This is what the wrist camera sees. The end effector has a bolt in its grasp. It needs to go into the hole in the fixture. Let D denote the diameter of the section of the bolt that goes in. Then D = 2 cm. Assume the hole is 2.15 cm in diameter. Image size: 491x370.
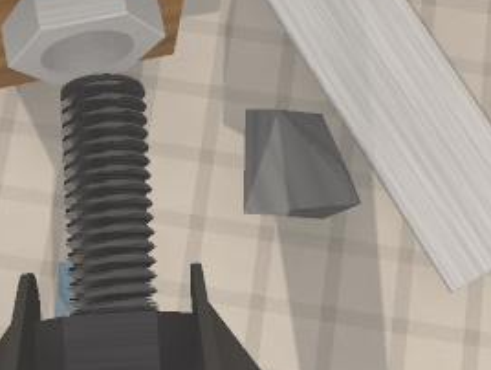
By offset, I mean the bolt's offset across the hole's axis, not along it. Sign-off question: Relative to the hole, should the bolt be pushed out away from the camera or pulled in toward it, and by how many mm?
In toward the camera, 3.5 mm

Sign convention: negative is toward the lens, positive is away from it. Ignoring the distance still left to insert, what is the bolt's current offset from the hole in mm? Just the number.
3.5

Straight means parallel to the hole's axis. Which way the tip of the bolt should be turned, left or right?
It should be turned to the left.

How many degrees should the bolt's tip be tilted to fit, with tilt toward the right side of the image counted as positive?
-8.5°

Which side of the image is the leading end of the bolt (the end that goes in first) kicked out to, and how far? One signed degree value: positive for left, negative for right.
-8.5°

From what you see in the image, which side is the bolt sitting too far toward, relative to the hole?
The right

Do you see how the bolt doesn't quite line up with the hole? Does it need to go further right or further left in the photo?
It needs to go further left.
